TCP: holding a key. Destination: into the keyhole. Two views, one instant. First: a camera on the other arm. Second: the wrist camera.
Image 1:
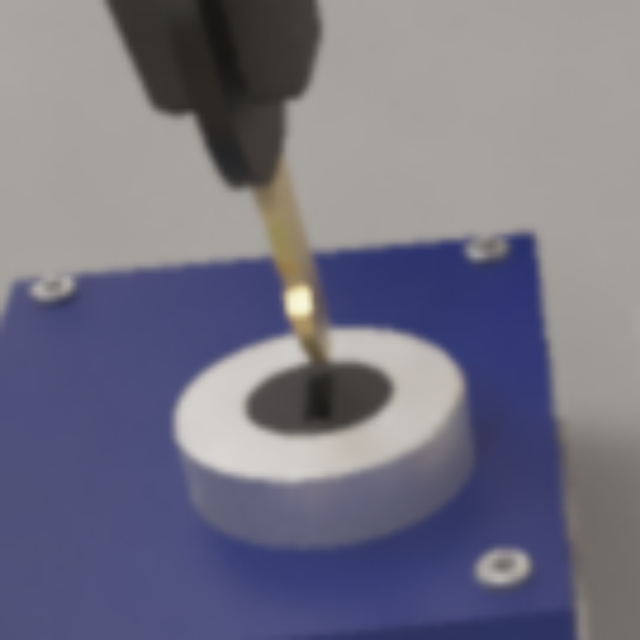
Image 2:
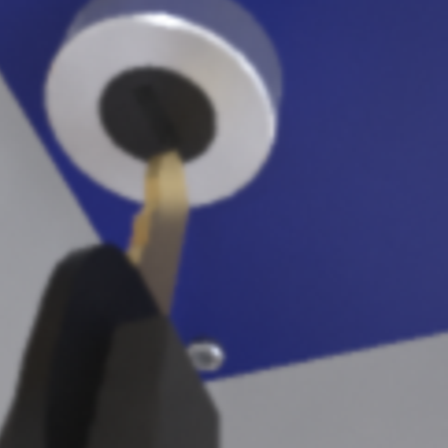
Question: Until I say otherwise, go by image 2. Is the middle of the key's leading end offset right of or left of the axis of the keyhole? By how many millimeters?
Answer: 3.1 mm right

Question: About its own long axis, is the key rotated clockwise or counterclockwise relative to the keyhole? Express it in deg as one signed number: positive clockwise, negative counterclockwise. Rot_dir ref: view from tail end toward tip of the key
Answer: +3

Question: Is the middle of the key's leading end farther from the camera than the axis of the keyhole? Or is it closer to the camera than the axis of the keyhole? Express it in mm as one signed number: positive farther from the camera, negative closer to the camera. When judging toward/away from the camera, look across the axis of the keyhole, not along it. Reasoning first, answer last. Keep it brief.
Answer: Image 2: tip at [172, 160], keyhole at [157, 116]
Image 1: tip at [321, 356], keyhole at [319, 397]
Let g be the gap along the axis, d the offset away from image 2's camera, and s the offset to the right in image 2
s ≈ 3.1 mm
In image 2 it looks 3.8 mm out along the axis: 0.68 g + 0.73 d - 0.01 s = 3.8
In image 1 it looks 0.9 mm across the axis (right is positive): 0.75 d - 0.66 s = 0.9
Solving: g = 1.4 mm, d = 3.9 mm
=> +3.9

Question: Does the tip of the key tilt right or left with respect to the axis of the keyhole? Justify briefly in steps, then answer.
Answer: Tip at [172, 160]
20 mm back along its center line: [139, 312]
If it were straight, that would be at [126, 316]
The difference has a component of 11.6 px right
At about 10.51 px/mm, that's 11.6 / 10.51 = 1.1 mm
Its tail end leans asin(1.1 / 20) = 3° that way, so its tip points left
=> Left
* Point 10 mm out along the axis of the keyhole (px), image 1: [298, 297]
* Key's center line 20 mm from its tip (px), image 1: [261, 150]
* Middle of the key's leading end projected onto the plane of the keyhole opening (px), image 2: [174, 151]
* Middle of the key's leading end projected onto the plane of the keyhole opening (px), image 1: [324, 370]
